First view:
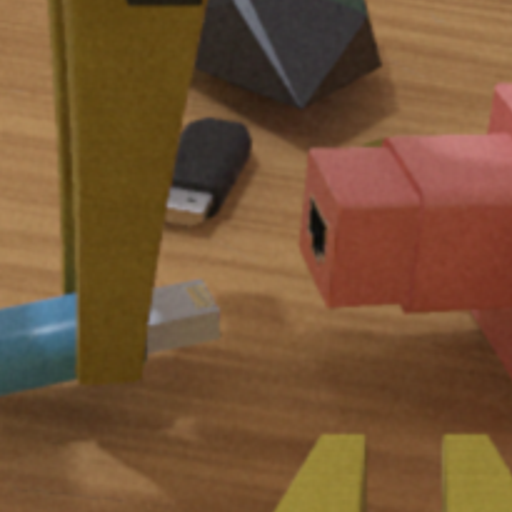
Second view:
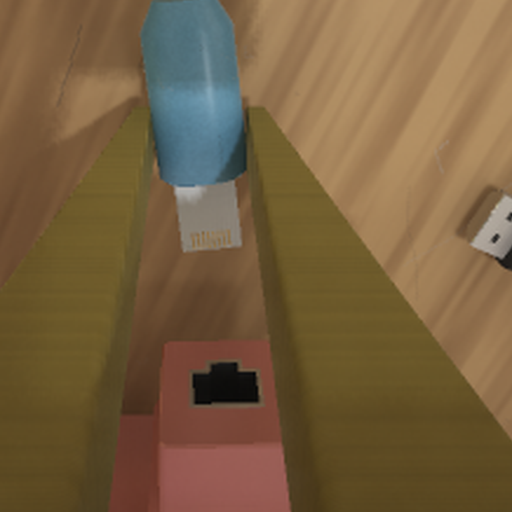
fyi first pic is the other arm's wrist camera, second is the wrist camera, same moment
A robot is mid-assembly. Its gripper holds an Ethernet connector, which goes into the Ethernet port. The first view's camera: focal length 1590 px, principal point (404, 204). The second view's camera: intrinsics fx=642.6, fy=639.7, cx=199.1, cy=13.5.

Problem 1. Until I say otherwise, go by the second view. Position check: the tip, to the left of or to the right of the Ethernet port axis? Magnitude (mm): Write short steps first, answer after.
Tip at (212, 240), Ethernet port at (225, 387)
Gap along the axis ≈ 20.3 mm
Pushed straight in, it lands at (211, 324)
Its miss has a component of 14.3 px to the left
Scale that way ≈ 5.08 px/mm
Offset = 14.3 / 5.08 = 2.8 mm
So: Left, 2.8 mm
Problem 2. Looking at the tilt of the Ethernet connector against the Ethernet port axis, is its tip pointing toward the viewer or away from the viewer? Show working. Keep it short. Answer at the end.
Tip at (212, 240)
30 mm back along its center line: (195, 98)
If it were straight, that would be at (213, 103)
The difference has a component of 5.8 px away from the viewer
At about 2.15 px/mm, that's 5.8 / 2.15 = 2.7 mm
Its back end leans asin(2.7 / 30) = 5° that way, so its tip points toward the viewer
So: Toward
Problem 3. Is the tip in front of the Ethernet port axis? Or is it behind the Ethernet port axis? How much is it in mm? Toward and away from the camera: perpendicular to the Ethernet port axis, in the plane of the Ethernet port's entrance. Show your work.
The second view: tip at (212, 240), Ethernet port at (225, 387)
The first view: tip at (211, 308), Ethernet port at (317, 227)
Let g be the gap along the axis, d the offset away from the second view's camera, and s the offset to the right in the second view
s ≈ -2.8 mm
In the second view it looks 25.4 mm out along the axis: 0.69 g + 0.72 d + 0.01 s = 25.4
In the first view it looks 21.3 mm out along the axis: 0.97 g + 0.14 d + 0.22 s = 21.3
Solving: g = 20.3 mm, d = 15.9 mm
So: Behind, 15.9 mm
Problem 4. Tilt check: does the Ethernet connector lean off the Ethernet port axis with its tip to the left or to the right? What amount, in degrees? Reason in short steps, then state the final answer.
Tip at (212, 240)
30 mm back along its center line: (195, 98)
If it were straight, that would be at (213, 103)
The difference has a component of 18.6 px to the left
At about 5.28 px/mm, that's 18.6 / 5.28 = 3.5 mm
Its back end leans asin(3.5 / 30) = 7° that way, so its tip points to the right
So: Right, 7 deg
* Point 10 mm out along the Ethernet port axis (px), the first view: (267, 230)
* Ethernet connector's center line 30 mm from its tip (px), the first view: (57, 340)
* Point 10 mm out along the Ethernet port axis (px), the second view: (226, 343)
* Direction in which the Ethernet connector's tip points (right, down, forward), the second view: [0.11, 0.98, 0.18]
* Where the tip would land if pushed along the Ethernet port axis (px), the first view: (312, 302)
